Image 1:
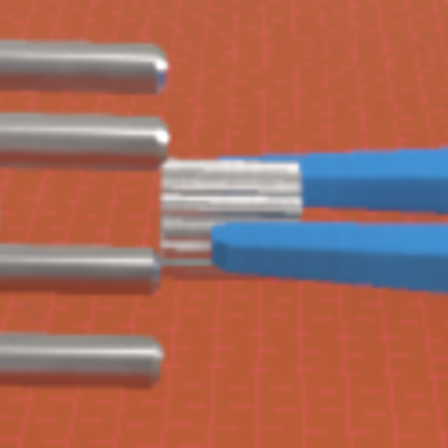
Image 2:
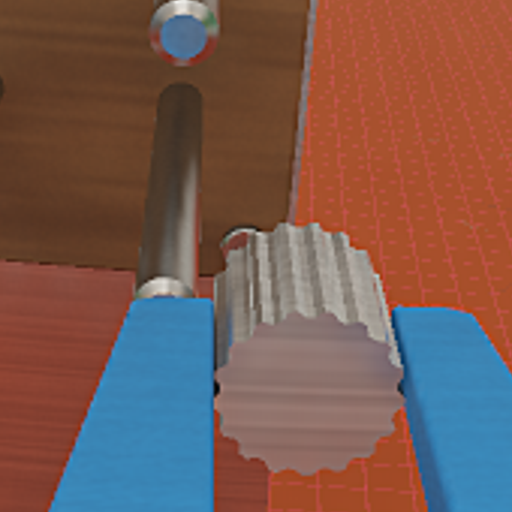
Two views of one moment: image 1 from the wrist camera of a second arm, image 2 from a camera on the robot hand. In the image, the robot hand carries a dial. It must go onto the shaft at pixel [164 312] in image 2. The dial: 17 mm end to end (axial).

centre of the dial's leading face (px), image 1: [161, 219]
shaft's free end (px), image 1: [159, 272]
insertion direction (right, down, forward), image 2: [-0.09, -0.25, 0.96]
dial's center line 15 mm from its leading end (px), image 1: [280, 221]
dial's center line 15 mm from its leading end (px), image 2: [307, 383]

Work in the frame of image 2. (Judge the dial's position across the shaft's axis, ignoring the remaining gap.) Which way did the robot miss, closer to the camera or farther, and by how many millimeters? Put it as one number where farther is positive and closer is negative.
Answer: -1.2 mm

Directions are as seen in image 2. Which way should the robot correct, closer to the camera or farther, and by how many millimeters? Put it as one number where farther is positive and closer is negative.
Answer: +1.2 mm

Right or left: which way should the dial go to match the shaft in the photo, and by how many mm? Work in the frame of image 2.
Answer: Left, 11.7 mm
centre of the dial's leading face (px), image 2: [297, 299]
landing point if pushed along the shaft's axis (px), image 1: [160, 219]
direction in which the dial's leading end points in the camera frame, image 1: [-1.00, -0.02, -0.07]
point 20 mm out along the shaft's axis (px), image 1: [324, 275]
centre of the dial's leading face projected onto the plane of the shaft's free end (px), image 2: [296, 298]

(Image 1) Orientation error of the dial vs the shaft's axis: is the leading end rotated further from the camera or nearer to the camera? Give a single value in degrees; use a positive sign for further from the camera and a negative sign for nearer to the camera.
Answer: 0
